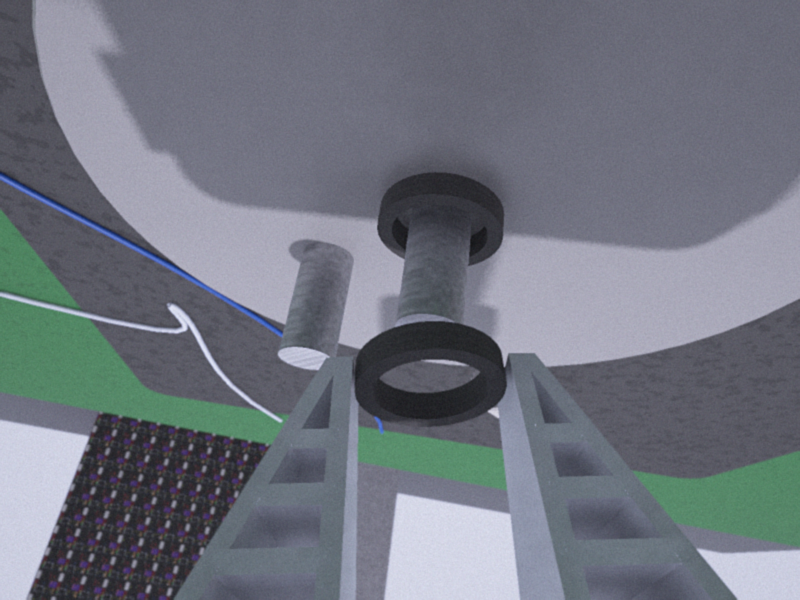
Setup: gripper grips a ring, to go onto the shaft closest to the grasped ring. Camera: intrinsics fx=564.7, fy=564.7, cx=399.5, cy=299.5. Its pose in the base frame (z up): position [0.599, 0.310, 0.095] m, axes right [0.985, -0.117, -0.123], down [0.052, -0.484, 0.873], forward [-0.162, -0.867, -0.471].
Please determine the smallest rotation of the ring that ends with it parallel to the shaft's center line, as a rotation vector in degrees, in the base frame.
[10, -10, 0]
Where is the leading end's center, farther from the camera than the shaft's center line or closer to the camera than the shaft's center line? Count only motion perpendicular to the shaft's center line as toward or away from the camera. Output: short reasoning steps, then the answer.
Leading end at (428, 364), shaft at (428, 329)
Gap along the axis ≈ 7.8 mm
Pushed straight on, it lands at (433, 323)
Its miss has a component of 6.3 px closer to the camera
Scale that way ≈ 2.42 px/mm
Offset = 6.3 / 2.42 = 2.6 mm
So: closer
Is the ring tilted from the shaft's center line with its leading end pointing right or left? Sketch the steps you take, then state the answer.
Leading end at (428, 364)
10 mm back along its center line: (432, 416)
If it were straight, that would be at (422, 420)
The difference has a component of 8.9 px right
At about 6.19 px/mm, that's 8.9 / 6.19 = 1.4 mm
Its back end leans asin(1.4 / 10) = 8° that way, so its leading end points left
So: left
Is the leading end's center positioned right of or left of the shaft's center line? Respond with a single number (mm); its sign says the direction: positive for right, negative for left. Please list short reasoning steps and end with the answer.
Leading end at (428, 364), shaft at (428, 329)
Gap along the axis ≈ 7.8 mm
Pushed straight on, it lands at (433, 323)
Its miss has a component of 3.5 px right
Scale that way ≈ 5.55 px/mm
Offset = 3.5 / 5.55 = 0.6 mm
So: 0.6
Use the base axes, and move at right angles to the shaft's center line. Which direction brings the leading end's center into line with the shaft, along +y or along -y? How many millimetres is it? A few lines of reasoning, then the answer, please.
Move right ≈ -0.6 mm, along [0.99, -0.12, 0.00]
Move farther from the camera ≈ 2.6 mm, along [-0.12, -0.99, 0.00]
y: -0.6 × -0.12 + 2.6 × -0.99 = -2.5 mm
So: 2.5 mm -y
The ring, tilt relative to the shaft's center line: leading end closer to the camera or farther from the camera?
farther
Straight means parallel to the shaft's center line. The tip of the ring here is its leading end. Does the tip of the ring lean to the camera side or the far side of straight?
It leans to the far side, by 11°.
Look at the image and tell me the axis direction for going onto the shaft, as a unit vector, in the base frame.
[0.00, 0.00, -1.00]
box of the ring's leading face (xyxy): [355, 319, 501, 400]
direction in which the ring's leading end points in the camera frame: [-0.02, -0.77, 0.64]
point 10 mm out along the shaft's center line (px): (423, 381)
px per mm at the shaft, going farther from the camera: 2.4
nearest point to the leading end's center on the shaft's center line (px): (424, 369)
